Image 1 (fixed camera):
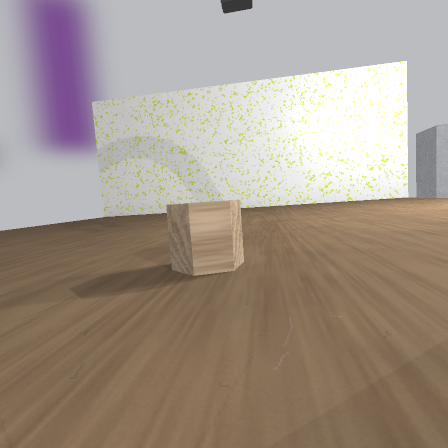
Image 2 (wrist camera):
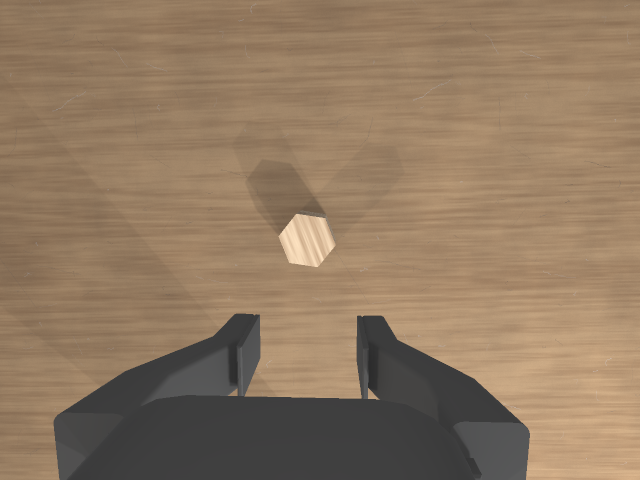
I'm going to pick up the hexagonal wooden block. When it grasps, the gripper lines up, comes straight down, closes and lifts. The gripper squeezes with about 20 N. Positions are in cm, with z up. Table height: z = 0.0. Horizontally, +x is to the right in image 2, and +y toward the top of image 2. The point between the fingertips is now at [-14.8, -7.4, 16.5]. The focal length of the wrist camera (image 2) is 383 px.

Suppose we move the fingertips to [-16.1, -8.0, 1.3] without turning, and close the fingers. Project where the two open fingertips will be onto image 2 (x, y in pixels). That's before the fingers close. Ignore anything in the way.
[279, 271] and [329, 271]

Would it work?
No
